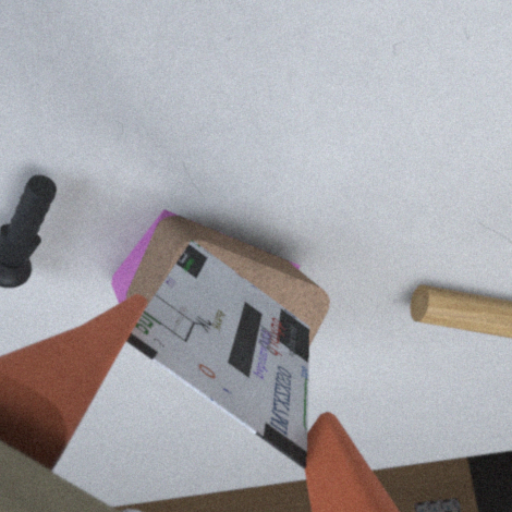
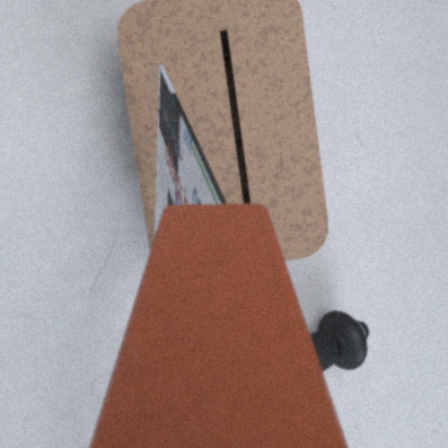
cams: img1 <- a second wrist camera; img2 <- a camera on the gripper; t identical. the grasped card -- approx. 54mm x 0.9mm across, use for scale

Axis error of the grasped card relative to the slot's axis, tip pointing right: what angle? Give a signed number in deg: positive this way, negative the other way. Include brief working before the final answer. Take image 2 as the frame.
Tip at (157, 176)
10 mm back along its center line: (163, 196)
If it were straight, that would be at (152, 180)
The difference has a component of 10.0 px right
At about 4.5 px/mm, that's 10.0 / 4.5 = 2.2 mm
Its tail end leans asin(2.2 / 10) = 13° that way, so its tip points left
Final answer: -13
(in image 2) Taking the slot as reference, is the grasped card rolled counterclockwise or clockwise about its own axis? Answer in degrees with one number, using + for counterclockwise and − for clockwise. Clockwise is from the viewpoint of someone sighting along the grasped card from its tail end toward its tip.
-10
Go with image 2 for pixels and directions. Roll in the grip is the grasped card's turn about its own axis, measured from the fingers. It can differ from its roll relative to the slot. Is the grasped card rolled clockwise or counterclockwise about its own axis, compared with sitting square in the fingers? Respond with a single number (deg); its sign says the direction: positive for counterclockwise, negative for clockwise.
-4
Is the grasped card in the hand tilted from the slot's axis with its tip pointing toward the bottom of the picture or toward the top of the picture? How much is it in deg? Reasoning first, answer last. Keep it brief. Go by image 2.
Tip at (157, 176)
10 mm back along its center line: (163, 196)
If it were straight, that would be at (152, 180)
The difference has a component of 15.5 px toward the bottom of the picture
At about 4.47 px/mm, that's 15.5 / 4.47 = 3.5 mm
Its tail end leans asin(3.5 / 10) = 20° that way, so its tip points toward the top of the picture
Final answer: 20° up
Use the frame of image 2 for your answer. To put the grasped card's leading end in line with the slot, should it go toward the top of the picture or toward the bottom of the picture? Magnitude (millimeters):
8.2 mm up
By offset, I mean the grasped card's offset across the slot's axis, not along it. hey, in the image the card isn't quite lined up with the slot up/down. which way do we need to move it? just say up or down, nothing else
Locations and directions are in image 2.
up
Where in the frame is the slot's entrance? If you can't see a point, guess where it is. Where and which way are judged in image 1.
(230, 323)
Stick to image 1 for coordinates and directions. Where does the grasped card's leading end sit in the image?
(250, 284)
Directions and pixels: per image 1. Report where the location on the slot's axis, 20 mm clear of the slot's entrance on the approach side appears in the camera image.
(246, 345)
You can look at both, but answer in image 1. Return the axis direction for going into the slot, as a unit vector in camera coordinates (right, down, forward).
[-0.27, -0.32, 0.91]
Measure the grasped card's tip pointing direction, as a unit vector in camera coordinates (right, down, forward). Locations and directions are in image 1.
[0.15, -0.32, 0.93]
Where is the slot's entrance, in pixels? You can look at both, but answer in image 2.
(238, 139)
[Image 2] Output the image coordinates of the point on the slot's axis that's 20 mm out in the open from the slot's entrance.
(239, 143)
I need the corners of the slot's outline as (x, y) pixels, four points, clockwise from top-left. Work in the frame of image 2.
(219, 32), (227, 31), (256, 243), (248, 244)
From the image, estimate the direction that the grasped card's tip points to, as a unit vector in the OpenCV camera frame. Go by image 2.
[-0.22, -0.44, 0.87]
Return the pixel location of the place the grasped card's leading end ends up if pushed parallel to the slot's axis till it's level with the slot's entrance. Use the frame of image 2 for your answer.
(162, 172)
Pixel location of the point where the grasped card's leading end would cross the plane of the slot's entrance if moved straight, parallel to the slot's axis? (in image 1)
(240, 273)
